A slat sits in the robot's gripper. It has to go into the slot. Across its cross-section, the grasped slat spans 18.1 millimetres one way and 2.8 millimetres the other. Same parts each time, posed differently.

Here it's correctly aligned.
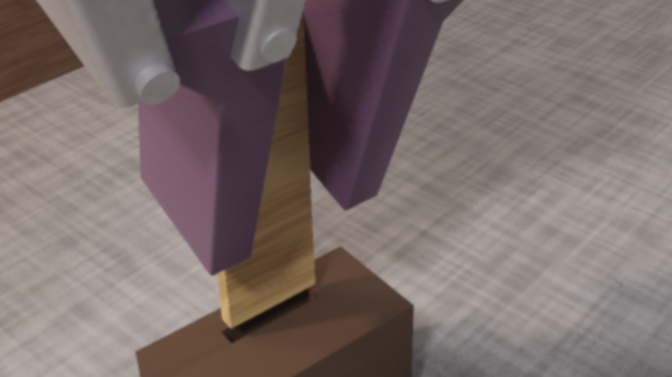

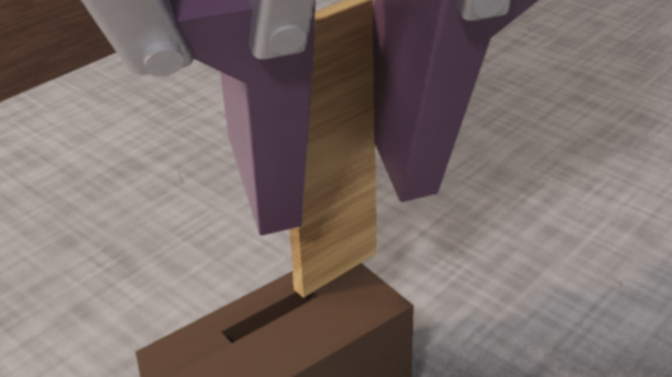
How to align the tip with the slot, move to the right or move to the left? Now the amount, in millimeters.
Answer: Left, 12.6 mm
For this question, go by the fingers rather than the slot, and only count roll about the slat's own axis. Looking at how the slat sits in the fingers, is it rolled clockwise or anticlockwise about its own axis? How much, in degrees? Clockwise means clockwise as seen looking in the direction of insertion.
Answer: Anticlockwise, 21 deg
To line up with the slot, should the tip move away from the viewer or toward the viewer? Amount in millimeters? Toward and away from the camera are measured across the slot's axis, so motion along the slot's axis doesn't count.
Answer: Toward, 9.8 mm
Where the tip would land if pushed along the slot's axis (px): (336, 273)
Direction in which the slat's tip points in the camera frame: [0.01, 0.83, 0.55]
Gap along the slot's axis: 0.4 mm

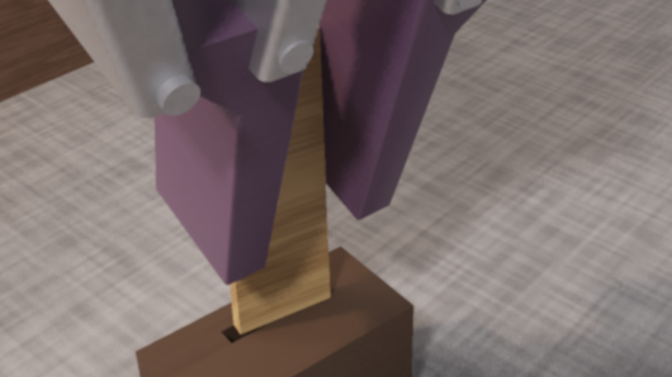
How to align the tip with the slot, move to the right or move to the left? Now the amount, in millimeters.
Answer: Left, 2.2 mm
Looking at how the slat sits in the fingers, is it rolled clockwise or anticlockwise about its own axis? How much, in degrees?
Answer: Clockwise, 8 deg
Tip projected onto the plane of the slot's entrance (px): (283, 312)
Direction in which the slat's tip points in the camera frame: [0.00, 0.86, 0.51]
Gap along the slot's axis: 0.2 mm

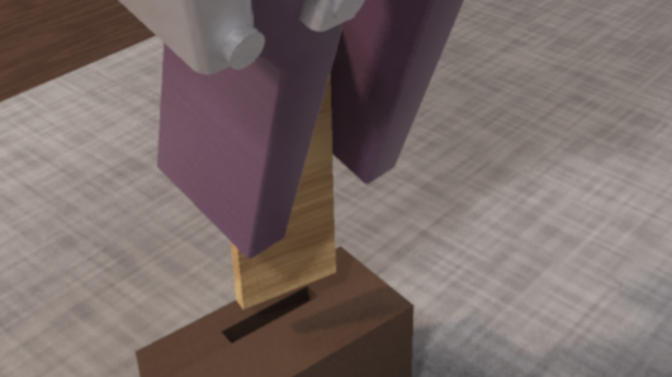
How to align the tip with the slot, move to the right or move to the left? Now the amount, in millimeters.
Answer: Left, 3.2 mm
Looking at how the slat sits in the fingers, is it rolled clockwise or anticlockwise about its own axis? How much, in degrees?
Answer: Clockwise, 16 deg
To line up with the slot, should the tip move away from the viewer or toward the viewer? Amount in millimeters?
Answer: Away, 2.3 mm
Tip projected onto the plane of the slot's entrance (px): (289, 320)
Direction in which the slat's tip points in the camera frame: [0.00, 0.85, 0.52]
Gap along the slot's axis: 8.1 mm

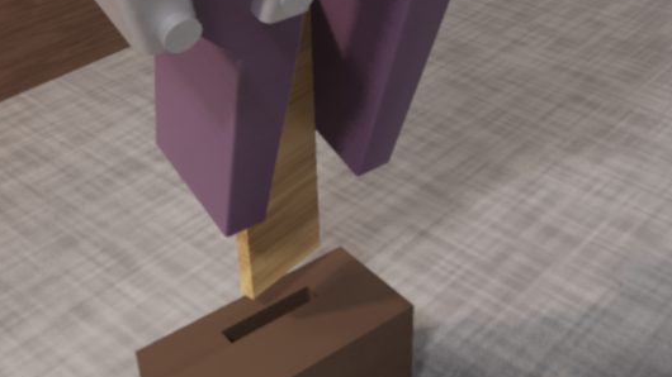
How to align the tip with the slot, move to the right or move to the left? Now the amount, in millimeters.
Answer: Left, 2.6 mm
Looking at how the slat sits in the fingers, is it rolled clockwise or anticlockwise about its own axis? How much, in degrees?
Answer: Anticlockwise, 13 deg
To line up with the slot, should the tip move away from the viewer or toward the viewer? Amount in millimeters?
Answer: Toward, 4.1 mm
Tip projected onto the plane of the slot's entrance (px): (283, 296)
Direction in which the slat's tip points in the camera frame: [0.00, 0.85, 0.52]
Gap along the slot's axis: 6.7 mm

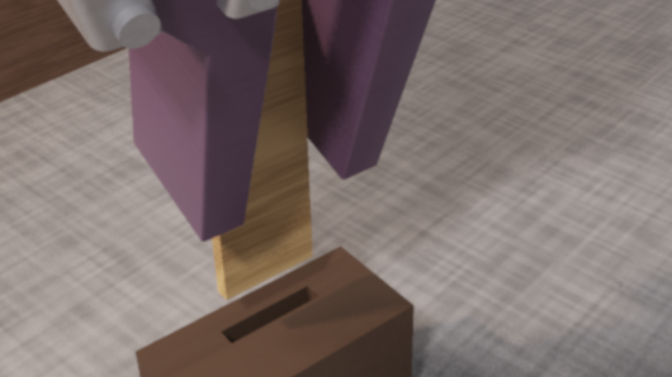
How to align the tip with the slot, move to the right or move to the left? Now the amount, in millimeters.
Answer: Right, 0.2 mm
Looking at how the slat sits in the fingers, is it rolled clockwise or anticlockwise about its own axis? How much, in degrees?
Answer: Anticlockwise, 1 deg
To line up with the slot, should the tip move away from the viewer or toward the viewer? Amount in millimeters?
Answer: Away, 0.2 mm
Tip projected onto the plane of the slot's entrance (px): (269, 314)
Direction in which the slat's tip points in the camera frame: [0.00, 0.85, 0.53]
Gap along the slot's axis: 9.5 mm

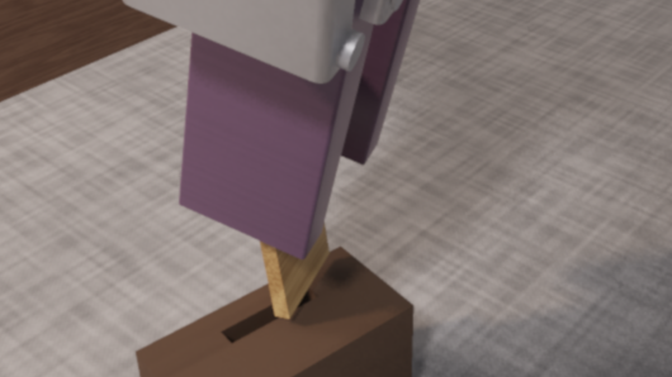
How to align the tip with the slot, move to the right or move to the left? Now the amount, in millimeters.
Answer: Left, 6.3 mm
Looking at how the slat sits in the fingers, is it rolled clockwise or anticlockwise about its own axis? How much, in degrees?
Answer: 0 deg
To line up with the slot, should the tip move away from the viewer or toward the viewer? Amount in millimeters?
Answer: Toward, 4.2 mm
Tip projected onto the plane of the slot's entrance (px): (304, 295)
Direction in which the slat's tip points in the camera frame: [0.09, 0.84, 0.54]
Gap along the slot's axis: 2.7 mm

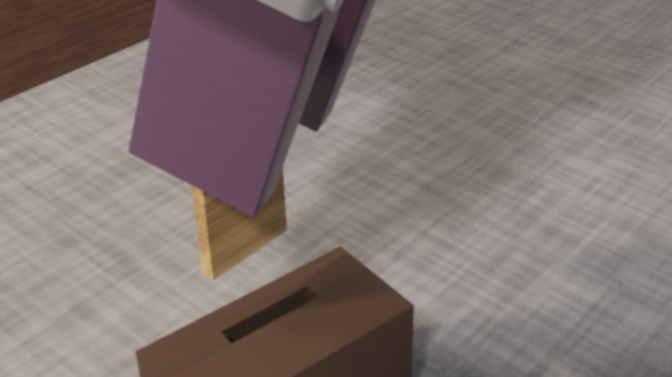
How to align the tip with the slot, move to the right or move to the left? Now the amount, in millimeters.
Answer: Right, 3.5 mm
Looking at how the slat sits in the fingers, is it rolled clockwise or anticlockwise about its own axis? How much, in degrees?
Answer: Clockwise, 21 deg
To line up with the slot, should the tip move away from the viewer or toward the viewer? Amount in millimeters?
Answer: Toward, 5.1 mm
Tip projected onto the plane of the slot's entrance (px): (250, 296)
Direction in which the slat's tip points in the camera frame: [0.00, 0.85, 0.52]
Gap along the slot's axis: 10.7 mm
